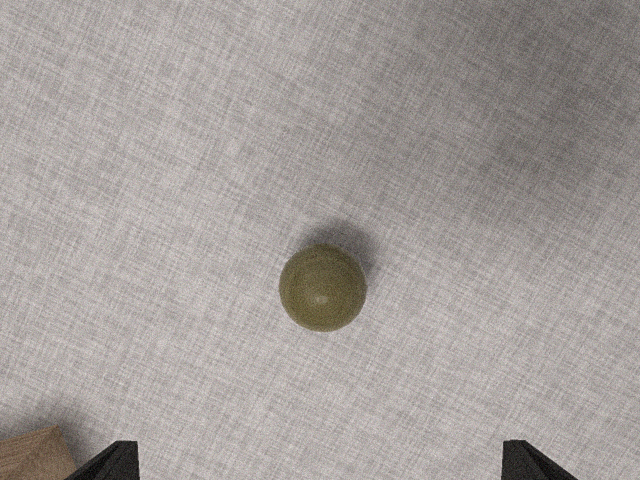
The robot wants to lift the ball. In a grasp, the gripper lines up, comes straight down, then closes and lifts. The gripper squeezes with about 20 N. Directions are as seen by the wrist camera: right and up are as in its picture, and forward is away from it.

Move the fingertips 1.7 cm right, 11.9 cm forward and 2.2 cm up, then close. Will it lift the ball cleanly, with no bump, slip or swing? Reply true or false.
true

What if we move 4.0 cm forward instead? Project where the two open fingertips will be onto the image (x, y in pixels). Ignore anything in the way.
(186, 417) and (454, 416)

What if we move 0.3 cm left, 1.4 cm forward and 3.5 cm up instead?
(147, 308) and (468, 308)

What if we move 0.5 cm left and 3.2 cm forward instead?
(162, 426) and (444, 425)
